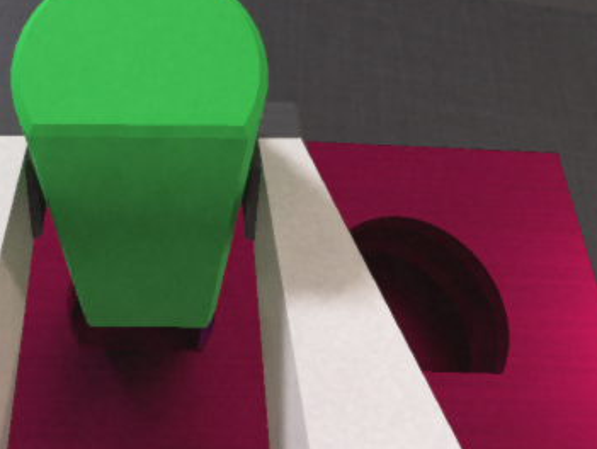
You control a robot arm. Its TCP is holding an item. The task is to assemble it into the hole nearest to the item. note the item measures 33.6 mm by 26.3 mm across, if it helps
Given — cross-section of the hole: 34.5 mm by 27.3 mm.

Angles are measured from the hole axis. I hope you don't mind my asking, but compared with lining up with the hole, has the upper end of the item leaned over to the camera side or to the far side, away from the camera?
Camera side
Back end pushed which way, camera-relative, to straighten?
Away from the camera.
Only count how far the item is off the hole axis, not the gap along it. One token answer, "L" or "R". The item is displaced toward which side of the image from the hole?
R
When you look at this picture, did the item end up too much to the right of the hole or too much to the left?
right
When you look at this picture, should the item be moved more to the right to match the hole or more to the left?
left
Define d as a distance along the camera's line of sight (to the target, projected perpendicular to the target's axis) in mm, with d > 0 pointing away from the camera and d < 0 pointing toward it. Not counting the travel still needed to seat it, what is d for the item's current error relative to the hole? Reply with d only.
2.8
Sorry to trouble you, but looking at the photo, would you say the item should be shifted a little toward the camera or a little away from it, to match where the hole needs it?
toward
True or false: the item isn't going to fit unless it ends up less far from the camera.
True
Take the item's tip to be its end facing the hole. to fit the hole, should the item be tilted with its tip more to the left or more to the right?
left
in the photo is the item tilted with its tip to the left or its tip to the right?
right
